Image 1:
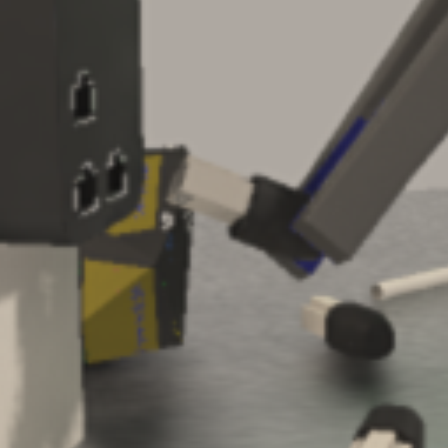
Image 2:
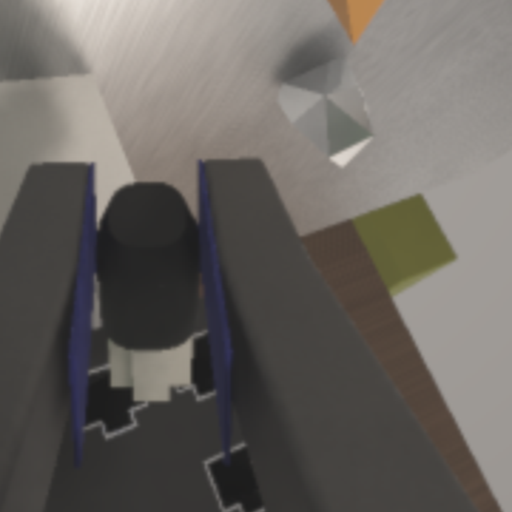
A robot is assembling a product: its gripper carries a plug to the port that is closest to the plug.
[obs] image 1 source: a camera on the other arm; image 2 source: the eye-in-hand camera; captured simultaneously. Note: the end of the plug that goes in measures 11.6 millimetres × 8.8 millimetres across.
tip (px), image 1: [177, 180]
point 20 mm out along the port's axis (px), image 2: [173, 352]
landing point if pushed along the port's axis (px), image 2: [107, 392]
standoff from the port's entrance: 14 mm

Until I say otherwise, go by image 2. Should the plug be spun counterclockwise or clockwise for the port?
Counterclockwise

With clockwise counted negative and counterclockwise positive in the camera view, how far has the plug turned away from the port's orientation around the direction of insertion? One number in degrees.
-28°
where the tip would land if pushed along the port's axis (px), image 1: [116, 179]
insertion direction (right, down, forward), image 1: [-0.95, -0.03, 0.32]

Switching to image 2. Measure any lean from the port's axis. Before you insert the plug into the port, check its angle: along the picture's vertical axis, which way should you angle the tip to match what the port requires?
Up

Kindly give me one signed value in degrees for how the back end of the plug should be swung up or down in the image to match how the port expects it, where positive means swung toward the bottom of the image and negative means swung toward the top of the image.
+27°
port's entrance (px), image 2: [107, 392]
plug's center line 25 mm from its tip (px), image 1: [284, 221]

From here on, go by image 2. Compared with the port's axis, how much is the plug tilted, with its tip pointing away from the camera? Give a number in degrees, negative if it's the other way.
20

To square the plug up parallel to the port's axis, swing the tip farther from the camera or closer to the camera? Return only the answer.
closer
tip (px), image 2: [150, 366]
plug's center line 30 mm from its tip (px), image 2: [147, 236]
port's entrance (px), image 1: [116, 179]
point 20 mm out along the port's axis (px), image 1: [206, 181]

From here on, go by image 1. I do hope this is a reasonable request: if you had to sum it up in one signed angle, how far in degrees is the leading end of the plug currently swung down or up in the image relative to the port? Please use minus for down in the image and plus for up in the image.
+20°

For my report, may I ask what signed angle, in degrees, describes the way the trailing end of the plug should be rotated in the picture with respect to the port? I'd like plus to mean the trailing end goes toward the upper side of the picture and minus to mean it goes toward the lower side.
+20°
